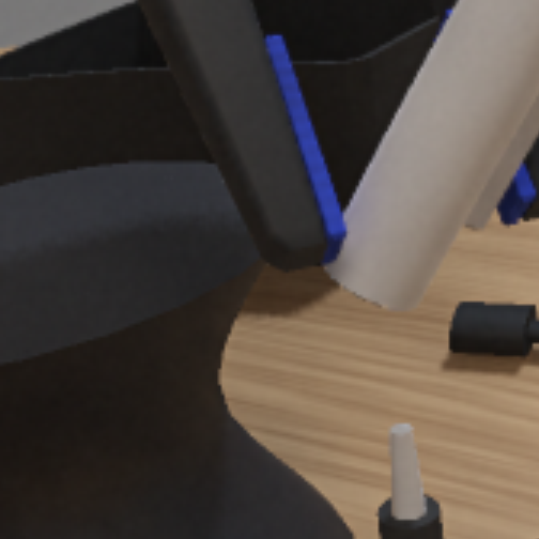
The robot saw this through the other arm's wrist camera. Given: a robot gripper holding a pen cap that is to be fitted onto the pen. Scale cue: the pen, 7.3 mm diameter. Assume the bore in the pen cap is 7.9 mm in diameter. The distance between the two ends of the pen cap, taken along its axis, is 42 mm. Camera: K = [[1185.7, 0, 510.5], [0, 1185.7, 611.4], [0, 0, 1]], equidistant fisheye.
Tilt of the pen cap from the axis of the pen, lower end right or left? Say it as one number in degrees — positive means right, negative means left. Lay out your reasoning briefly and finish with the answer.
Lower end at (369, 283)
20 mm back along its center line: (470, 96)
If it were straight, that would be at (350, 75)
The difference has a component of 118.8 px right
At about 11.57 px/mm, that's 118.8 / 11.57 = 10.3 mm
Its upper end leans asin(10.3 / 20) = 31° that way, so its lower end points left
Answer: -31

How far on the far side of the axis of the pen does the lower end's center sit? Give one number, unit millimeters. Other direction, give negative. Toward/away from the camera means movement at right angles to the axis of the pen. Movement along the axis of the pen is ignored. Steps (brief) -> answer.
Lower end at (369, 283), pen at (401, 428)
Gap along the axis ≈ 16.2 mm
Pushed straight on, it lands at (384, 432)
Its miss has a component of 2.1 px to the near side
Scale that way ≈ 4.99 px/mm
Offset = 2.1 / 4.99 = 0.4 mm
Answer: -0.4

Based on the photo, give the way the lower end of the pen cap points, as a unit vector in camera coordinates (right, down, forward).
[-0.48, 0.72, 0.49]

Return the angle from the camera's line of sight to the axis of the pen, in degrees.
60°

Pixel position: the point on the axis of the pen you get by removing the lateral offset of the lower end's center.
(387, 279)

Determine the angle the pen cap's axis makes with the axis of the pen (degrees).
31°
